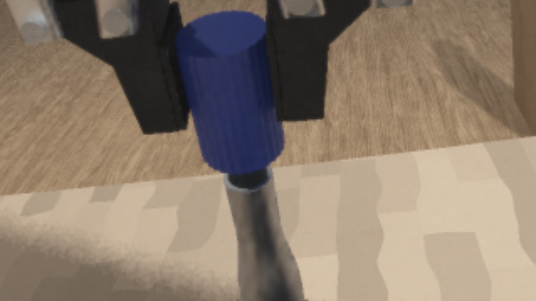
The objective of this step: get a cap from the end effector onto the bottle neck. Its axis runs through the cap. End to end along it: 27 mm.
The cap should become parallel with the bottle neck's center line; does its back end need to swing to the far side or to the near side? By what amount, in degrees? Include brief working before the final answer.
Leading end at [243, 146]
20 mm back along its center line: [226, 63]
If it were straight, that would be at [228, 65]
The difference has a component of 2.6 px to the far side
At about 2.95 px/mm, that's 2.6 / 2.95 = 0.9 mm
Its back end leans asin(0.9 / 20) = 3° that way, so its leading end points to the near side
Final answer: near side, 3 degrees

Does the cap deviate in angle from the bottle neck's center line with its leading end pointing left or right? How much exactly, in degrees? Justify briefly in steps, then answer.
Leading end at [243, 146]
20 mm back along its center line: [226, 63]
If it were straight, that would be at [228, 65]
The difference has a component of 1.2 px left
At about 5.35 px/mm, that's 1.2 / 5.35 = 0.2 mm
Its back end leans asin(0.2 / 20) = 1° that way, so its leading end points right
Final answer: right, 1 degree

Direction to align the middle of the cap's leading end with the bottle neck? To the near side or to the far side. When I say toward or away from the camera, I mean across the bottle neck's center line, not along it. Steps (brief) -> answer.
Leading end at [243, 146], bottle neck at [247, 174]
Gap along the axis ≈ 6.6 mm
Pushed straight on, it lands at [247, 169]
Its miss has a component of 4.1 px to the far side
Scale that way ≈ 3.23 px/mm
Offset = 4.1 / 3.23 = 1.3 mm
Final answer: near side

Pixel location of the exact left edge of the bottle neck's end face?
[223, 178]

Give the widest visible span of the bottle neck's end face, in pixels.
50 px

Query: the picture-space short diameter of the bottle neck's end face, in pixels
34 px

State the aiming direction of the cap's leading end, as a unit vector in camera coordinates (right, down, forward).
[0.09, 0.80, 0.60]
